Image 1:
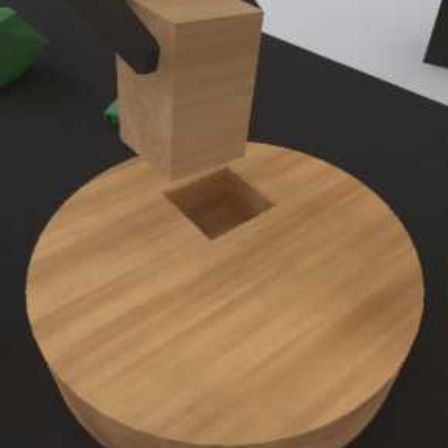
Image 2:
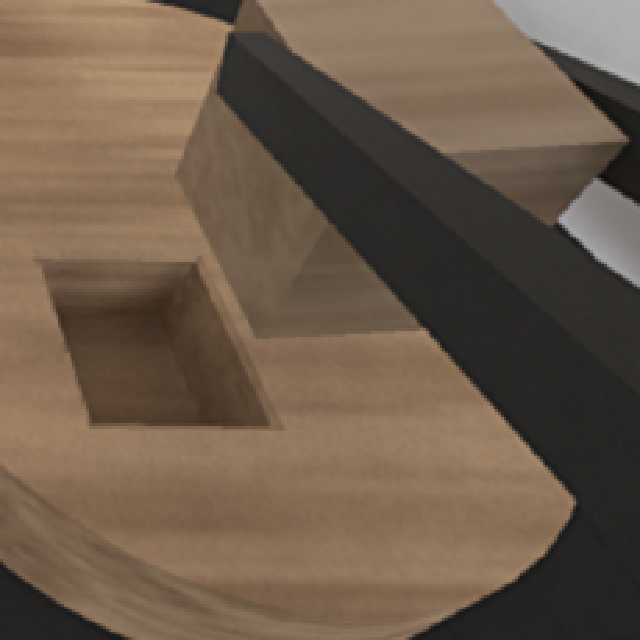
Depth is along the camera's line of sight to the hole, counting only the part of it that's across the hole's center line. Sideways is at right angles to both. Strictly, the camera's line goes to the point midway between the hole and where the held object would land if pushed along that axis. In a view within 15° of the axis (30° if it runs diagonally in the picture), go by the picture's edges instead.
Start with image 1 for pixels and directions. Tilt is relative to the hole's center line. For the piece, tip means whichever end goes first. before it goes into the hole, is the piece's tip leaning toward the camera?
yes
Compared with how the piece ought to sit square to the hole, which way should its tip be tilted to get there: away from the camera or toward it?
Away from the camera
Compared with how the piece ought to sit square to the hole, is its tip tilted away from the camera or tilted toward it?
Toward it
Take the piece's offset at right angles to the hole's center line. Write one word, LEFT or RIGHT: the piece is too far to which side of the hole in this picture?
LEFT
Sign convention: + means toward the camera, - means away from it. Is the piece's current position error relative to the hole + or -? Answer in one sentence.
The error is +.
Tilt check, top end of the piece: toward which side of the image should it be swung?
Left
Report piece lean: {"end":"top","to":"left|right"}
{"end":"top","to":"right"}
